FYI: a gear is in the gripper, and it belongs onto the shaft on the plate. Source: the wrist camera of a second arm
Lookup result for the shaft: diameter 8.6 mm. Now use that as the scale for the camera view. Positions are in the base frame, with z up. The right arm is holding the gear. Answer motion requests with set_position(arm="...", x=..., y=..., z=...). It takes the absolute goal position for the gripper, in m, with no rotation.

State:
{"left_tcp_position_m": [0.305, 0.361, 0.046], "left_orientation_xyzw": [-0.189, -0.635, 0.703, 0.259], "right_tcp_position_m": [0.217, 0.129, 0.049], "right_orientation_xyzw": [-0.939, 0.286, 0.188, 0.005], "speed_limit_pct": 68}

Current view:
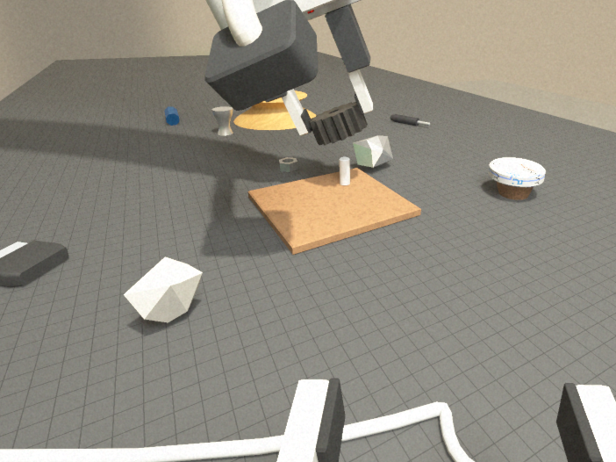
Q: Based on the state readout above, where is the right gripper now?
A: [0.217, 0.129, 0.049]
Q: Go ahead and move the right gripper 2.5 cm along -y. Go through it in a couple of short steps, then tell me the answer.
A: Now at [0.217, 0.129, 0.049]
Move by [0.000, -0.025, 0.000]
x: 0.217 + 0.000 = 0.217
y: 0.129 - 0.025 = 0.104
z: 0.049 + 0.000 = 0.049
=> set_position(arm="right", x=0.217, y=0.104, z=0.049)
